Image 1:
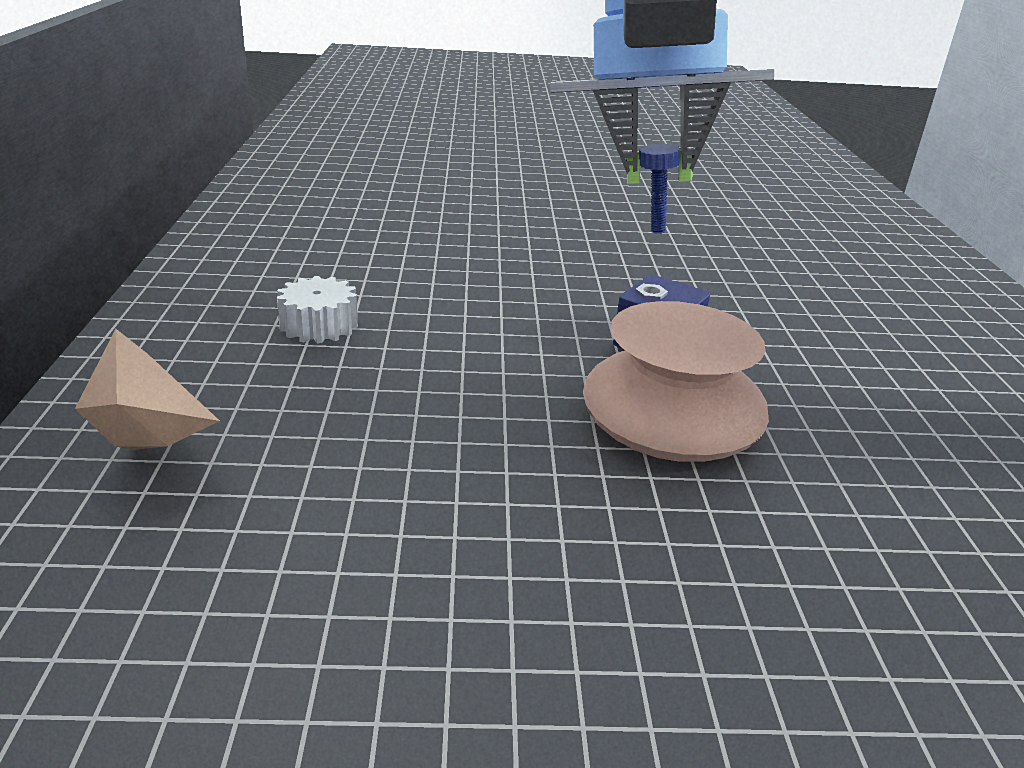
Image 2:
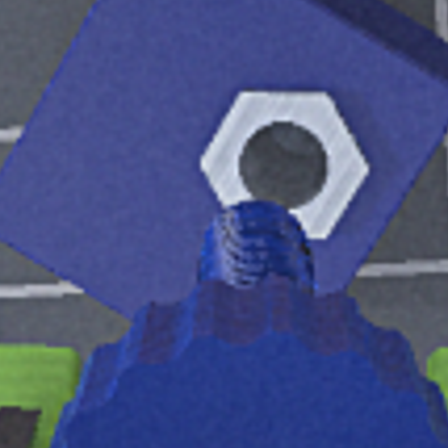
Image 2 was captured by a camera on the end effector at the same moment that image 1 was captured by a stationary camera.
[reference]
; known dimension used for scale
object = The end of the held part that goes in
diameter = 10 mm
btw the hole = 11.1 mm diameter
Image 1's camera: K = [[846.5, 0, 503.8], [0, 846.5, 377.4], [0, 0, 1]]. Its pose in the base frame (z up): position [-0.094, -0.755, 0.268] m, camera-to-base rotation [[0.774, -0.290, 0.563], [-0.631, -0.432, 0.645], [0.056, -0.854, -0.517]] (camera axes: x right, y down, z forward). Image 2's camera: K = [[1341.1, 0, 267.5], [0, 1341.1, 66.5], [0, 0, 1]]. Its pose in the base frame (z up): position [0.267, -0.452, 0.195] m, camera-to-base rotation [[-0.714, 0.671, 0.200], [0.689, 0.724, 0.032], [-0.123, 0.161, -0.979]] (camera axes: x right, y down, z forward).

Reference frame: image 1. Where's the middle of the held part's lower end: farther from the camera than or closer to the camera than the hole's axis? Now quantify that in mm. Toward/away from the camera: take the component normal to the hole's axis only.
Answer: closer, 2.5 mm
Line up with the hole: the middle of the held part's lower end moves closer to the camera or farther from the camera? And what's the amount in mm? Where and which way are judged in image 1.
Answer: farther, 2.5 mm
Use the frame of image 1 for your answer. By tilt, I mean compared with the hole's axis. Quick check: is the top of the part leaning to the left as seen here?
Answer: Yes.
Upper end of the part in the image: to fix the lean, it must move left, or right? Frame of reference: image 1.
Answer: right
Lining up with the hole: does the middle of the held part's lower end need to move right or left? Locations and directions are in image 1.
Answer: right
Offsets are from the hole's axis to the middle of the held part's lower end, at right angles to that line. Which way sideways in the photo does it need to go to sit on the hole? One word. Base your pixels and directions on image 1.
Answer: right
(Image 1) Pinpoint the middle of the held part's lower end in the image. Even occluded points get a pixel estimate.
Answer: (658, 231)
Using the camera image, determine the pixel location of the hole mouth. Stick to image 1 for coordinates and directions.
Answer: (651, 290)
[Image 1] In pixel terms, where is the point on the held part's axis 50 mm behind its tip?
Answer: (659, 150)
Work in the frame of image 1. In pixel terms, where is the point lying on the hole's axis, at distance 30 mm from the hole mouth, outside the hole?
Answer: (658, 246)
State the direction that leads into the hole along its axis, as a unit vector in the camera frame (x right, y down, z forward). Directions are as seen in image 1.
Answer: [-0.06, 0.85, 0.52]
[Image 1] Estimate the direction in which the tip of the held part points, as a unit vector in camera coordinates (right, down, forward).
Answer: [0.07, 0.86, 0.50]
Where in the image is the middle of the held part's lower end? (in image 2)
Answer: (256, 249)
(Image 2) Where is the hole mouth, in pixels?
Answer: (283, 166)
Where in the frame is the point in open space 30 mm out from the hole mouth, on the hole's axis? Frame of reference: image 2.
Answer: (249, 236)
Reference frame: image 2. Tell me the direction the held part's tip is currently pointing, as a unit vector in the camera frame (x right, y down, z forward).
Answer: [-0.01, -0.17, 0.98]
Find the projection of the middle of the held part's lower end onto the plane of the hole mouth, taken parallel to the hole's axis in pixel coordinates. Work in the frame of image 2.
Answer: (301, 148)
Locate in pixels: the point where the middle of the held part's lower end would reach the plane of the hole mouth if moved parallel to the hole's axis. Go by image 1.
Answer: (648, 291)
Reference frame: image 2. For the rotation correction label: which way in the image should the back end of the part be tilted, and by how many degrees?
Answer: Left, 8°
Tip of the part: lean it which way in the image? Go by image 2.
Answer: Right
